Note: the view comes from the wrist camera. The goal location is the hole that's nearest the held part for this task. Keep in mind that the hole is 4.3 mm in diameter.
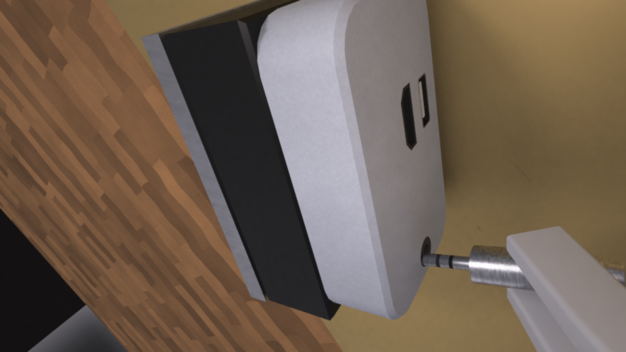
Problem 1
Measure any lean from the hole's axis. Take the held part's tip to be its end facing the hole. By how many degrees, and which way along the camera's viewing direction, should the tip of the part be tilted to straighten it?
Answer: 6° toward the camera
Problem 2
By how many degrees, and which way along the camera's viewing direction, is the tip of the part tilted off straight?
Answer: 6° away from the camera
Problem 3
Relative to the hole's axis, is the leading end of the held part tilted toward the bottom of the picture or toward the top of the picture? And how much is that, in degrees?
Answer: 5 degrees down
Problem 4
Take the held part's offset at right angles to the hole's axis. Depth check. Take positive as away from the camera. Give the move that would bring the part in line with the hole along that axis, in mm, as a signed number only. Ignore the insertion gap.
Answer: +2.2
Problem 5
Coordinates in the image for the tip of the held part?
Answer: (423,259)
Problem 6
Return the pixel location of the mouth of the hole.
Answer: (425,251)
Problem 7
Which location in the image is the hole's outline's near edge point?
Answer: (423,251)
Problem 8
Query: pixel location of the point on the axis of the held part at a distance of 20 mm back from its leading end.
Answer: (500,266)
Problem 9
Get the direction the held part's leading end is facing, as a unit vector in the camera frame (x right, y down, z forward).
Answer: [-0.78, 0.04, 0.63]
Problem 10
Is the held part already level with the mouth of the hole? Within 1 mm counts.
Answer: yes
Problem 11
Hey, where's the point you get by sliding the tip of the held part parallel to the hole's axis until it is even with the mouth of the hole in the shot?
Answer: (422,258)
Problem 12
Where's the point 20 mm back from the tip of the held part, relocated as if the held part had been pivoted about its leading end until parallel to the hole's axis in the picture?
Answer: (501,274)
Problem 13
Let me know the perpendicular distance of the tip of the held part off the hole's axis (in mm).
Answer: 3.1
